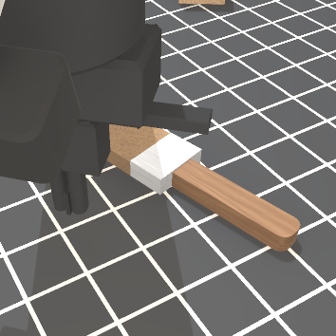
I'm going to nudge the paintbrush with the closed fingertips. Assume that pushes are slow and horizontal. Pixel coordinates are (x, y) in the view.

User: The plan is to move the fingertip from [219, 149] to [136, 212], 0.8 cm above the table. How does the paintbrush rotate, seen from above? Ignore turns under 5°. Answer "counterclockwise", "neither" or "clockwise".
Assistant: clockwise
